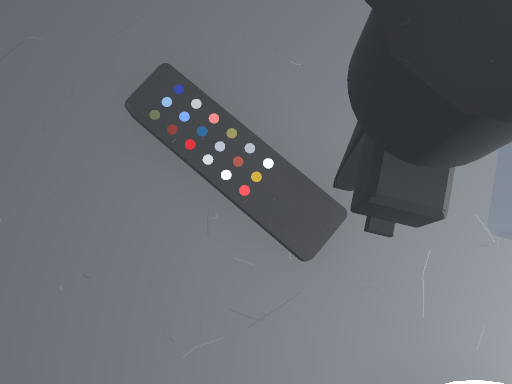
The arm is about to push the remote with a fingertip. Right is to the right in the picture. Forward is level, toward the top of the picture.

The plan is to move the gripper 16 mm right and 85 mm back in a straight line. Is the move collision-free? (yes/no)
no
